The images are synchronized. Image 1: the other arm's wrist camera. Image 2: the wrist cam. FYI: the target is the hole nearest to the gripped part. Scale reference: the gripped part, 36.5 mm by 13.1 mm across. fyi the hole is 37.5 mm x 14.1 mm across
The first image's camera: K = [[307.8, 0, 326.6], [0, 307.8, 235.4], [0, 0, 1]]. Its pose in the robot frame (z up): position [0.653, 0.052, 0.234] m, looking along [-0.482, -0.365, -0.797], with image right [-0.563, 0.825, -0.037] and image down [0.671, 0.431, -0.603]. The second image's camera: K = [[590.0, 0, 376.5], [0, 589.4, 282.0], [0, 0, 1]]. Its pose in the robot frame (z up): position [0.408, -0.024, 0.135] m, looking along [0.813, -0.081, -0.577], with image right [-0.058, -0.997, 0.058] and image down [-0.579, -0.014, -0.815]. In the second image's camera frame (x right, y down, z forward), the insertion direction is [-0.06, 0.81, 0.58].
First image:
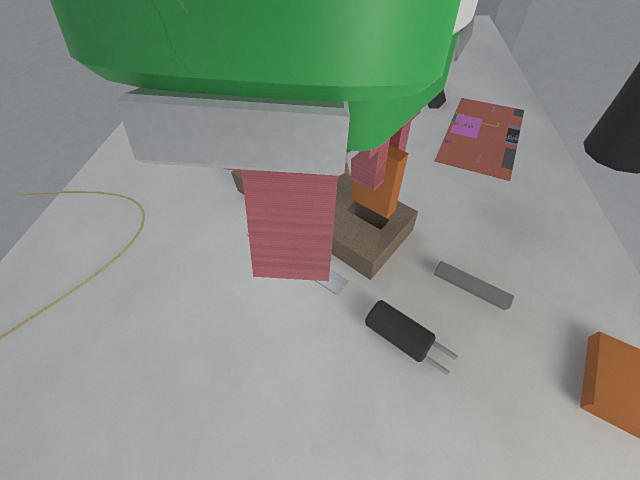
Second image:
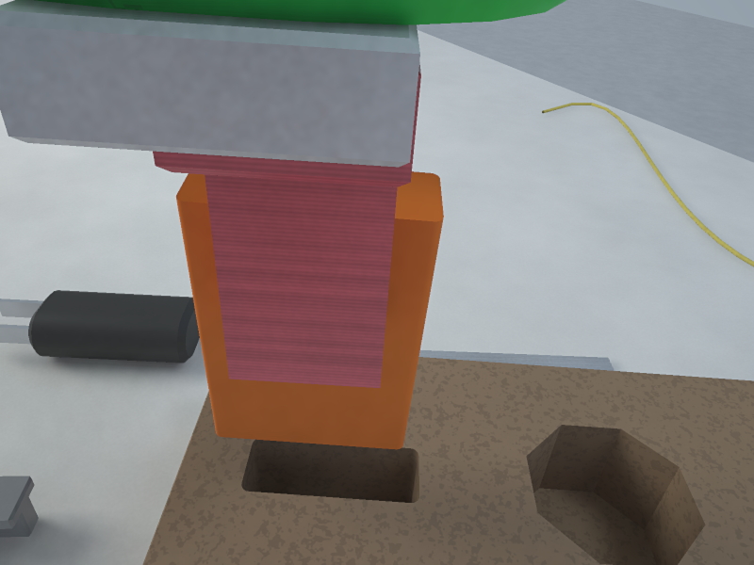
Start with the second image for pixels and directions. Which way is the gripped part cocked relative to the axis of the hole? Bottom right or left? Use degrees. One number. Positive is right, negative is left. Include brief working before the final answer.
Bottom at (313, 415)
10 mm back along its center line: (313, 383)
If it were straight, that would be at (312, 379)
The difference has a component of 0.6 px right
At about 5.26 px/mm, that's 0.6 / 5.26 = 0.1 mm
Its upper end leans asin(0.1 / 10) = 1° that way, so its bottom points left
So: -1
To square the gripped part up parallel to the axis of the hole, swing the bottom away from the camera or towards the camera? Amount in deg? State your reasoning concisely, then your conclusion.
If it were straight, the gripped part would be seen about 42° from end-on
It's seen about 37° from end-on
Its upper end leans 42 - 37 = 5° towards the camera, so its bottom points away from the camera
So: 5 degrees towards
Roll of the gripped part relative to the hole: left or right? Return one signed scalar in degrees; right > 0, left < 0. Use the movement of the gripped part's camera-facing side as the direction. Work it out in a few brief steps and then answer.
Across its bottom, its midline runs from (222, 408) to (403, 422)
Matched to the hole, that would run from (222, 407) to (403, 423)
So it's rolled about 1° right
So: +1
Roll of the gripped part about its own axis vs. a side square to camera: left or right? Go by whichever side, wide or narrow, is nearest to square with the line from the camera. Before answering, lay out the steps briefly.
Across its bottom, its midline runs from (222, 408) to (403, 422)
Square to the camera, that would run from (220, 416) to (402, 414)
So it's rolled about 6° left
So: Left
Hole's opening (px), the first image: (367, 214)
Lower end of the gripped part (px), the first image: (373, 204)
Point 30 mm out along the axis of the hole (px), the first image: (370, 190)
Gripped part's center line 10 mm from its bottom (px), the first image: (374, 195)
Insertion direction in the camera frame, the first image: [0.04, 0.60, 0.80]
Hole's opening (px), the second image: (333, 468)
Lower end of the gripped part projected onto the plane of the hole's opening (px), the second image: (313, 467)
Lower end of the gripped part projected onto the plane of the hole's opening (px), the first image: (371, 217)
